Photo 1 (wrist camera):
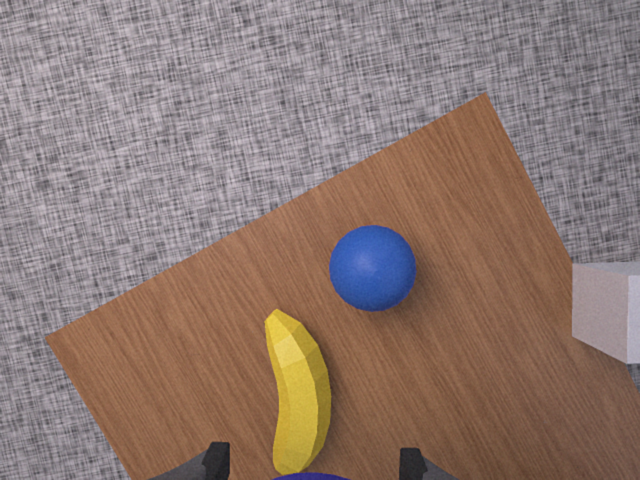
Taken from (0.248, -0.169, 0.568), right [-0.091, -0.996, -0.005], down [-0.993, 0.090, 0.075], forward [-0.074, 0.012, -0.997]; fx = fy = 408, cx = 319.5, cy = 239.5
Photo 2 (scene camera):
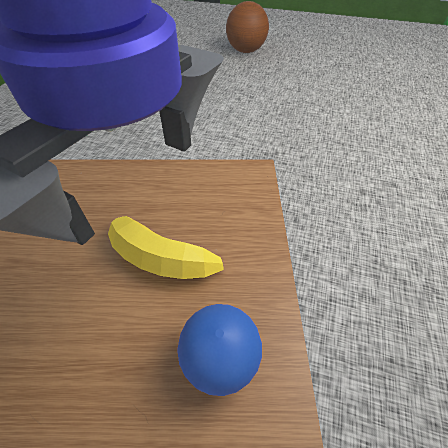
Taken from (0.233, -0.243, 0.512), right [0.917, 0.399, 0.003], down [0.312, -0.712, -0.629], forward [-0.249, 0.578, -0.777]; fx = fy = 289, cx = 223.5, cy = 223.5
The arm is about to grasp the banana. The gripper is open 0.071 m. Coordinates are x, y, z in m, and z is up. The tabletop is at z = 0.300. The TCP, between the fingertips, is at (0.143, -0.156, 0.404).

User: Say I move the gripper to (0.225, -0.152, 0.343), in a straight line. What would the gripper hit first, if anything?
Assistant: The ball

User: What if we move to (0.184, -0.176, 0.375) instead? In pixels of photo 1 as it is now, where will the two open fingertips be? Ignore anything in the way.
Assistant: (275, 337) and (421, 342)

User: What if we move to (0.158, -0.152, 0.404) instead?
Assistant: (217, 424) and (387, 430)

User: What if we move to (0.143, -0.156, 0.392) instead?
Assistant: (235, 443) and (394, 447)

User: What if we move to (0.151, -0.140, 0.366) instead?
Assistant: (214, 401) and (353, 405)

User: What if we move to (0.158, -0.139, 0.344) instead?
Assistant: (220, 370) and (345, 374)

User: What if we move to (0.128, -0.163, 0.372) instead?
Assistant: (260, 446) and (402, 450)
